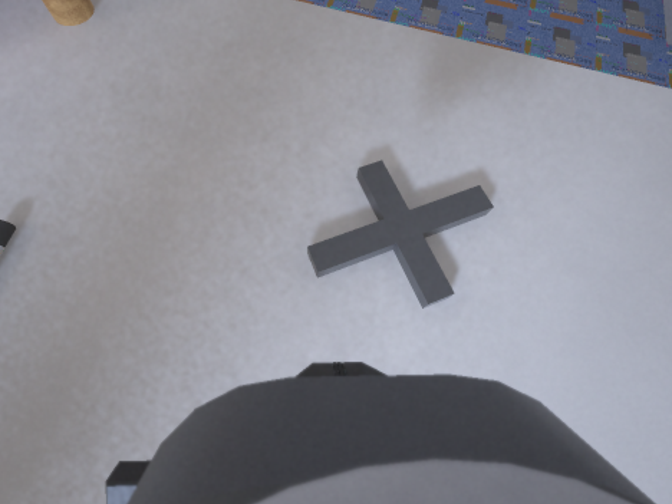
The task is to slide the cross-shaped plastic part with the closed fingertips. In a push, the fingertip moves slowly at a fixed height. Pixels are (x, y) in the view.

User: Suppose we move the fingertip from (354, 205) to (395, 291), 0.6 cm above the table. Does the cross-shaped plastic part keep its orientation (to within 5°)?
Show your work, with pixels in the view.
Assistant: In the view, it goes mostly down.
The center of mass is at (401, 229).
The push's line passes left of the center of mass.
Pushing down, left of the center of mass, turns it counterclockwise.
Answer: No.
